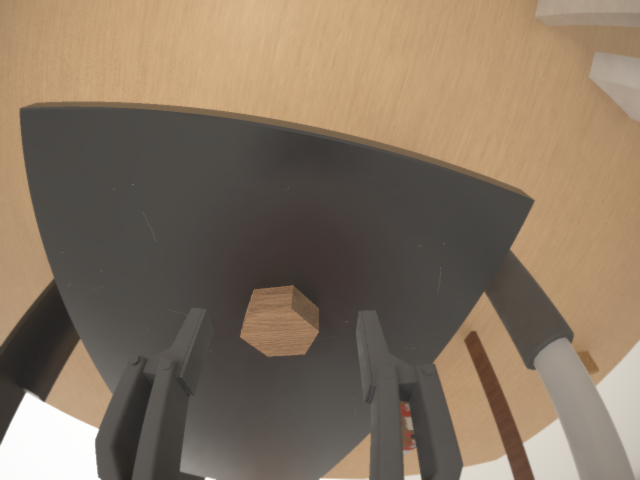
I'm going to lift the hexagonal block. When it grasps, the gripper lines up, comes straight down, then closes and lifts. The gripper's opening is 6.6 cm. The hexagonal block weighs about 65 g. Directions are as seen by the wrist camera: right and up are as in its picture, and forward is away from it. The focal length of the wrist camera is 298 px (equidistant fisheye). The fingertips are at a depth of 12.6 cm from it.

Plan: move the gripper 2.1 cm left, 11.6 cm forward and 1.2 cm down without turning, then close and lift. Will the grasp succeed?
No

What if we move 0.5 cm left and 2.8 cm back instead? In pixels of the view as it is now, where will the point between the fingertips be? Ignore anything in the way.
(257, 343)

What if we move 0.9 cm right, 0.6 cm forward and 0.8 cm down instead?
(303, 335)

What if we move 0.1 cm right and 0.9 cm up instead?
(283, 303)

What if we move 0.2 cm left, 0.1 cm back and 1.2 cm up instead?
(274, 295)
